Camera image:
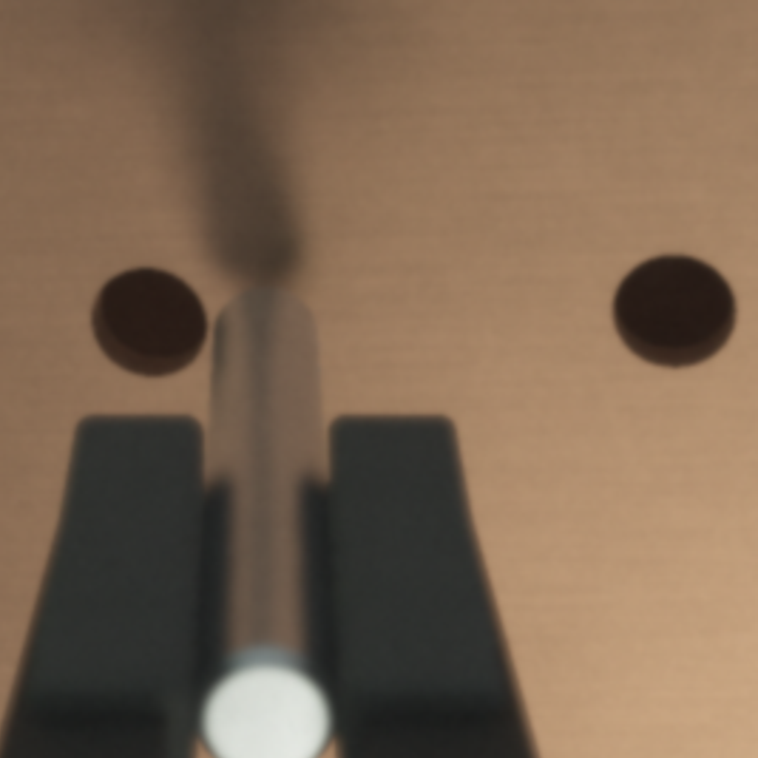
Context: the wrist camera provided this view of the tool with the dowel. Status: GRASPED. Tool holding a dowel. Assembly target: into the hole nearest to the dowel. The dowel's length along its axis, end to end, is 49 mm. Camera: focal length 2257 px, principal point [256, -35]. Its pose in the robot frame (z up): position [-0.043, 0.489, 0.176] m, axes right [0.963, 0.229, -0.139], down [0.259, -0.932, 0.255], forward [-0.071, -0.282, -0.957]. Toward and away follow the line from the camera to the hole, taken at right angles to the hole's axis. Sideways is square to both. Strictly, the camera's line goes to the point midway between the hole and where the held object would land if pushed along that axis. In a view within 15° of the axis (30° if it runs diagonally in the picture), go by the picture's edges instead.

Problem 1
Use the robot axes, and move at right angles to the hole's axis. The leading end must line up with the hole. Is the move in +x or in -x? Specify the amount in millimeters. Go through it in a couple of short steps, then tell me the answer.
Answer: Move right ≈ -8.2 mm, along [0.99, -0.12, 0.00]
Move away from the camera ≈ 4.9 mm, along [-0.12, -0.99, 0.00]
x: -8.2 × 0.99 + 4.9 × -0.12 = -8.7 mm
So: 8.7 mm -x

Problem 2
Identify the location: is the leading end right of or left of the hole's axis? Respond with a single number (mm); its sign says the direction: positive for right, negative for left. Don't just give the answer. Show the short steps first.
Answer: Leading end at [265, 331], hole at [149, 322]
Gap along the axis ≈ 4.3 mm
Pushed straight in, it lands at [273, 307]
Its miss has a component of 110.0 px right
Scale that way ≈ 13.39 px/mm
Offset = 110.0 / 13.39 = 8.2 mm
So: 8.2

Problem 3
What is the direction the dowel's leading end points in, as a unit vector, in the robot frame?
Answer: [-0.13, -0.04, -0.99]

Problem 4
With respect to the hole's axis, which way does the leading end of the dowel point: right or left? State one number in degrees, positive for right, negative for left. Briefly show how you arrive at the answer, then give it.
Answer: Leading end at [265, 331]
30 mm back along its center line: [265, 536]
If it were straight, that would be at [197, 537]
The difference has a component of 63.3 px right
At about 16.78 px/mm, that's 63.3 / 16.78 = 3.8 mm
Its rear end leans asin(3.8 / 30) = 7° that way, so its leading end points left
So: -7

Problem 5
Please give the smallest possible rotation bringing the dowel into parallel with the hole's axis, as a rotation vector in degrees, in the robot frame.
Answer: [2, -8, 0]

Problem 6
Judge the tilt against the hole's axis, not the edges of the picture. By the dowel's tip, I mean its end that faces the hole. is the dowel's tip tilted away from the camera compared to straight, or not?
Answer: yes

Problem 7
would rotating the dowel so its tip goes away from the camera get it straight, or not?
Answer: no

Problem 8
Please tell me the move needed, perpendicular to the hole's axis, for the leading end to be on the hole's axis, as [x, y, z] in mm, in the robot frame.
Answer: [-8.7, -3.9, 0.0]

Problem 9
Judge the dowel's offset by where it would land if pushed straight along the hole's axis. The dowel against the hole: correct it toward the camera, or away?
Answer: away

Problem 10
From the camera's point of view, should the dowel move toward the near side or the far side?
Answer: Toward the far side.
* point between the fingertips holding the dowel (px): [265, 504]
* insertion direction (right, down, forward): [0.14, -0.26, 0.96]
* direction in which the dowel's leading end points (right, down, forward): [0.00, -0.25, 0.97]
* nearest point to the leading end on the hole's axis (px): [138, 346]
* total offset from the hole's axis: 9.6 mm
